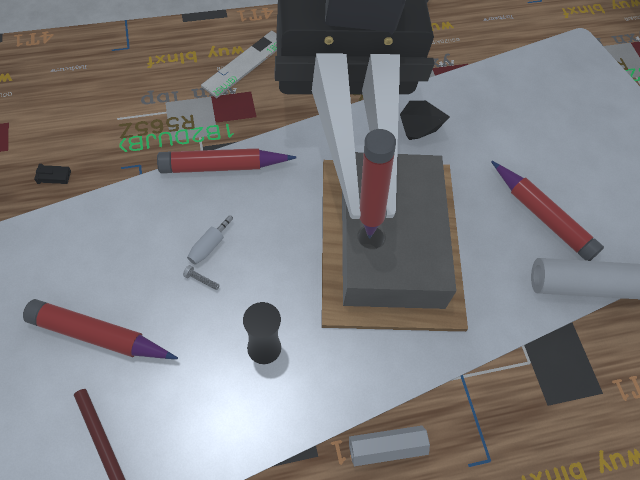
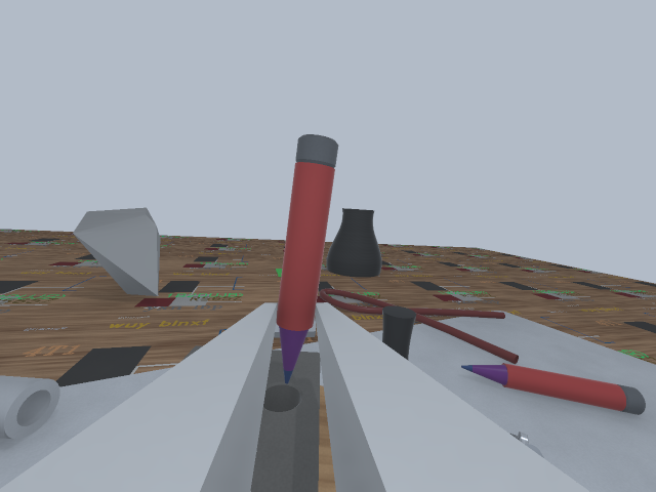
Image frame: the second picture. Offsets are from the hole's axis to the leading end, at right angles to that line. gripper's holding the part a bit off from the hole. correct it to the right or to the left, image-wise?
to the left
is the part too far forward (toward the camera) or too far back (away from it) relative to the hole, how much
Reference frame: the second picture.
too far back, 2.3 mm
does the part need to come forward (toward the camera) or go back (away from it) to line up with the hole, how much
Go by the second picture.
forward, 2.3 mm
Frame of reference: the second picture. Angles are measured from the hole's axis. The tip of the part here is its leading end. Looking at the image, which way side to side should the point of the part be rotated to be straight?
Right
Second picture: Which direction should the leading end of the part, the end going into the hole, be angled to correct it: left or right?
right
